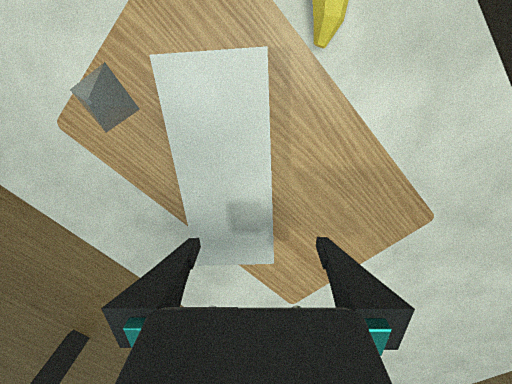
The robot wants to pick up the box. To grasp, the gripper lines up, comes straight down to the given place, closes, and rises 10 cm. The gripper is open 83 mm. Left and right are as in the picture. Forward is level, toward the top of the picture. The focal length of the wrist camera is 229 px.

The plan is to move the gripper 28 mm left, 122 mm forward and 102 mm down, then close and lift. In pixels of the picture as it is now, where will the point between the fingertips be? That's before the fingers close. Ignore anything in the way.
[228, 57]

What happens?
A finger hits the box on the way in.

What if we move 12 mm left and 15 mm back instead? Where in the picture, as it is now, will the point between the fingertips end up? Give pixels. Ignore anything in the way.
[241, 257]

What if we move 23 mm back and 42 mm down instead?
[258, 233]

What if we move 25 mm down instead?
[258, 222]

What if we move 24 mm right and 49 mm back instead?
[287, 290]

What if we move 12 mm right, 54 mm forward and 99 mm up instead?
[308, 331]

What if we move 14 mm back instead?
[257, 257]

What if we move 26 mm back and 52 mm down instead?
[258, 228]

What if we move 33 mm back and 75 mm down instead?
[258, 221]
